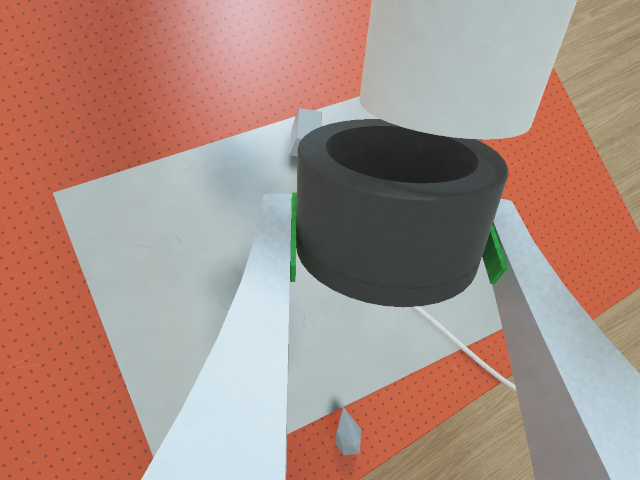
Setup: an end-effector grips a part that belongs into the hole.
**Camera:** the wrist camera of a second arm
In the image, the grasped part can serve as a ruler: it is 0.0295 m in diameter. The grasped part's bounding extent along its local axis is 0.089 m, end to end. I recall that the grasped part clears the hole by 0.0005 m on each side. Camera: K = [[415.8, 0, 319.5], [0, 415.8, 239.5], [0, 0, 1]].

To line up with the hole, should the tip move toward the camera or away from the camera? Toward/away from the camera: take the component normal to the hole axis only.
Away
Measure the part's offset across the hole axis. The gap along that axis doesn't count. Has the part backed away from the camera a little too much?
No
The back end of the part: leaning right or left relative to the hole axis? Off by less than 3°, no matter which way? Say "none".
none
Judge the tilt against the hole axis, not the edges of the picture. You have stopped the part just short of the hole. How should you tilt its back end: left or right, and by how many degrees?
Left, 2°
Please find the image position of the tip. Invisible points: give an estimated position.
(442, 108)
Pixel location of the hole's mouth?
(400, 150)
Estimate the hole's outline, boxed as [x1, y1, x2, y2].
[325, 125, 478, 183]
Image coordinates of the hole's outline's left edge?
(327, 140)
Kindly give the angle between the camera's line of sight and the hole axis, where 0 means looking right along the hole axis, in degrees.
70°
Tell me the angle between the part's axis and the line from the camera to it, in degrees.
75°
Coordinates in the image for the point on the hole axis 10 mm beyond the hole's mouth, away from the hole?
(408, 100)
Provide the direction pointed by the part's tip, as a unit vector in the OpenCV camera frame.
[-0.07, 0.83, 0.56]
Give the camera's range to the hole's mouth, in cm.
8.8 cm
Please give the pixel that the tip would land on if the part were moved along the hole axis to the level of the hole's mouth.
(431, 163)
